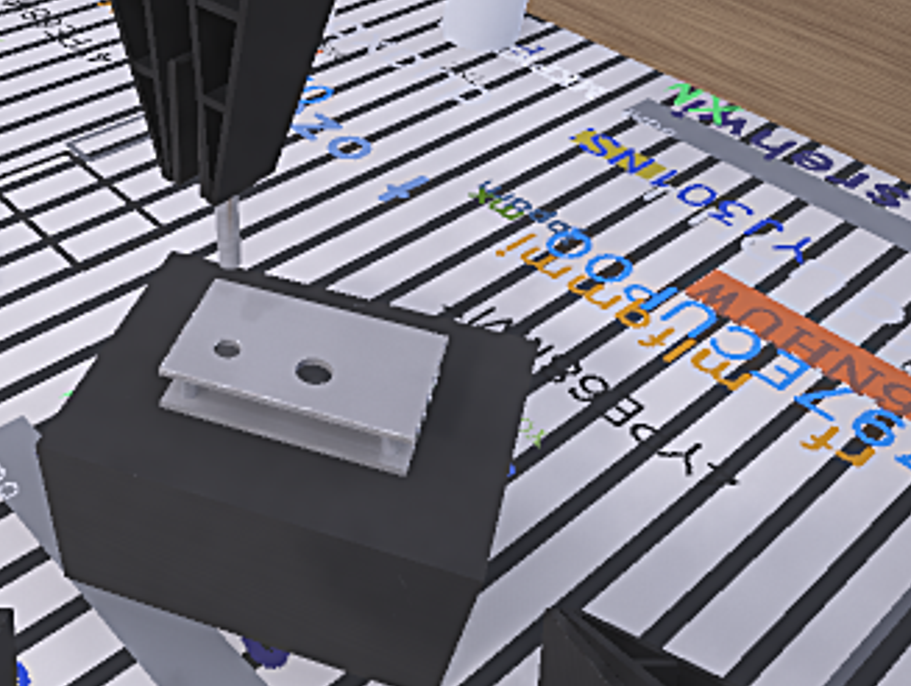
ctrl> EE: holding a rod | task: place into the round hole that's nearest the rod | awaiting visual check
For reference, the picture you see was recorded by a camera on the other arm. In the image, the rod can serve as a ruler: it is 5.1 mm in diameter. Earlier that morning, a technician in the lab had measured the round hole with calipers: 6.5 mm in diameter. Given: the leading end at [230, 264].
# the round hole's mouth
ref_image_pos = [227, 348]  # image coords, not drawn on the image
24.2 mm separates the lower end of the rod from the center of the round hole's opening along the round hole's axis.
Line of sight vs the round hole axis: 48°
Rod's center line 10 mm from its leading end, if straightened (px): [231, 226]
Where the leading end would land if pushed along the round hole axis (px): [229, 346]
